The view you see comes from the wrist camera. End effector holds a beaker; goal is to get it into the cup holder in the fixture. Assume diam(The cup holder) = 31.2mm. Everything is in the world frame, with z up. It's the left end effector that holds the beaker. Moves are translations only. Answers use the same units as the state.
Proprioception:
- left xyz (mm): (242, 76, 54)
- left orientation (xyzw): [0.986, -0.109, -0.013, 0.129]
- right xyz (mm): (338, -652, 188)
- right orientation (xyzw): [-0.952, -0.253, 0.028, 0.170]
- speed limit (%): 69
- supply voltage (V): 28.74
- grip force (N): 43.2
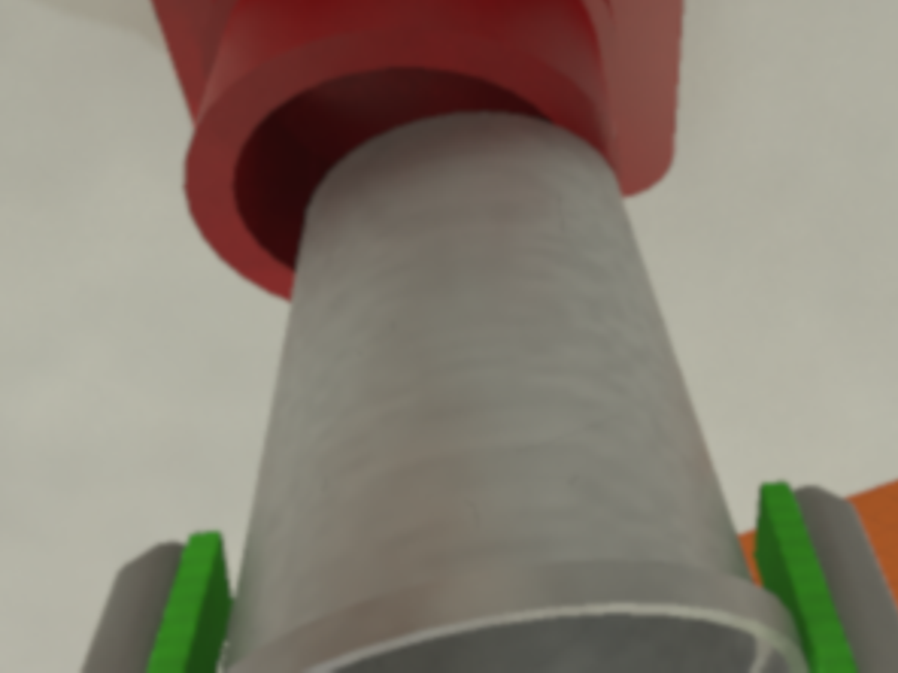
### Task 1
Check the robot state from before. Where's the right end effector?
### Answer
(338, -652, 188)
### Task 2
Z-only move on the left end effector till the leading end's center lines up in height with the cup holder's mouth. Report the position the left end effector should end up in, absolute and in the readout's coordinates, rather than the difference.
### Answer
(242, 76, 53)
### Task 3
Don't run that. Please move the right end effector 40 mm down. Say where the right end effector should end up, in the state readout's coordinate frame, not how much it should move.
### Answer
(338, -652, 148)
